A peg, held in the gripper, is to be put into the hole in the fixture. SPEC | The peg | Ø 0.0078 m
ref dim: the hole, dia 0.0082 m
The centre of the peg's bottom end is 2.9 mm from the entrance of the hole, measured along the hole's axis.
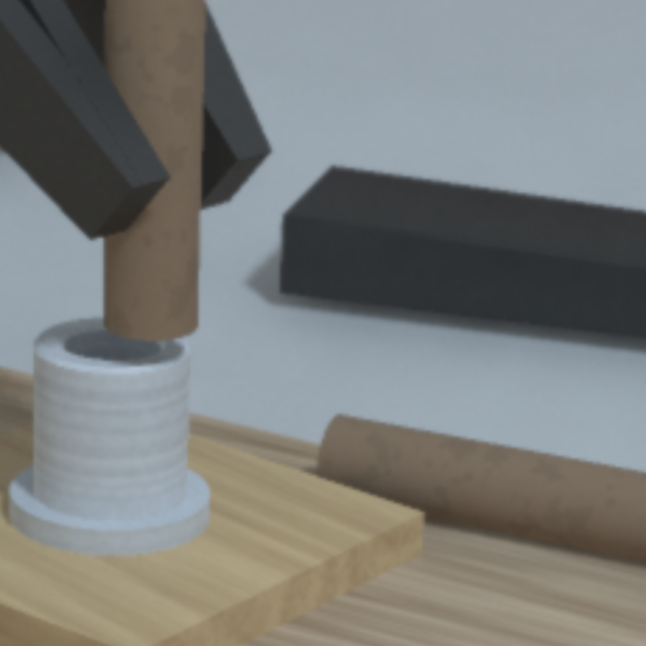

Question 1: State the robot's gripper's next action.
Move the peg 3 mm left and 4 mm away from the camera. Then guide it straight in.
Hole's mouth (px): (111, 341)
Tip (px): (150, 324)
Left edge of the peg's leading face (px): (102, 323)
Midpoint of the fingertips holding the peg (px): (182, 195)
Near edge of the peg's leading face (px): (150, 340)
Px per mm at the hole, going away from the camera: 4.1
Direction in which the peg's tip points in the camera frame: [-0.08, 0.90, 0.43]
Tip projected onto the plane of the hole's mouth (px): (150, 358)
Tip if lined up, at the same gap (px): (112, 308)
